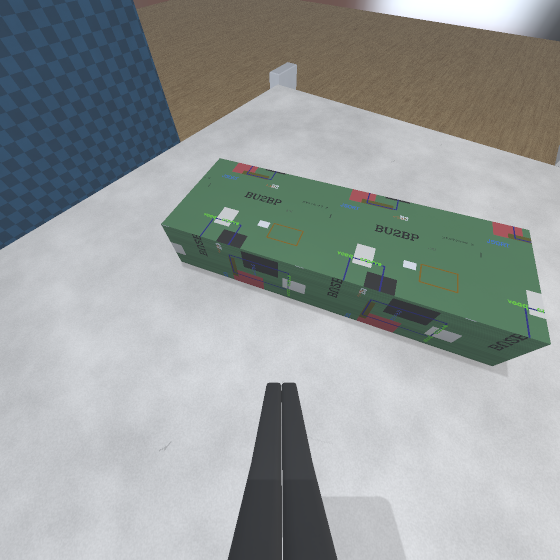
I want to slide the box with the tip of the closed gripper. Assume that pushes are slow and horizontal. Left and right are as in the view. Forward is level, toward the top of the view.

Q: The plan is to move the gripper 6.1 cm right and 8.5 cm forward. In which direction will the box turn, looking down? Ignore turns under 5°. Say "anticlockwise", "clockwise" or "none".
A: anticlockwise
